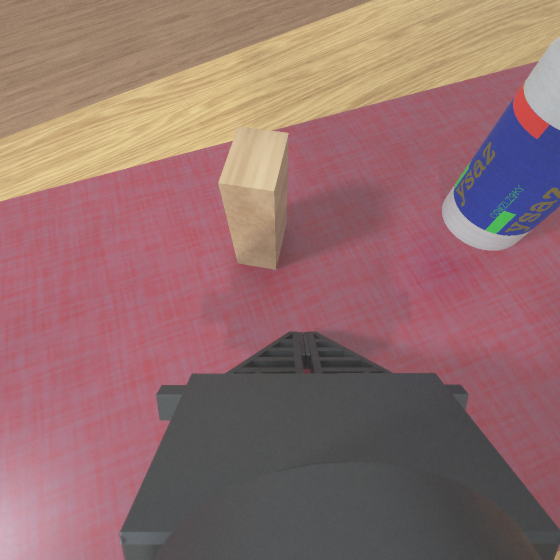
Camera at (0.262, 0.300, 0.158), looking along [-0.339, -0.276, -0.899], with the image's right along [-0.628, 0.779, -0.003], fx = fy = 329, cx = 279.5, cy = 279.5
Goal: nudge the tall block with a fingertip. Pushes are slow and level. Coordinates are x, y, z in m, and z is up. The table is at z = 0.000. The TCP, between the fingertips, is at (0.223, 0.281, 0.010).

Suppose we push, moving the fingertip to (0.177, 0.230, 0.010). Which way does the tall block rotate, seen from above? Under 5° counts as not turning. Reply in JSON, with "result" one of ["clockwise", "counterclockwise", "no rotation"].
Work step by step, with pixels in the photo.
The push goes from (302, 338) to (279, 217).
In the photo, it goes mostly up.
The center of mass is at (259, 207). Projected to the push's height, it's at (261, 232).
The push's line passes right of the center of mass.
Pushing up, right of the center of mass, turns it counterclockwise.
Answer: {"result": "counterclockwise"}
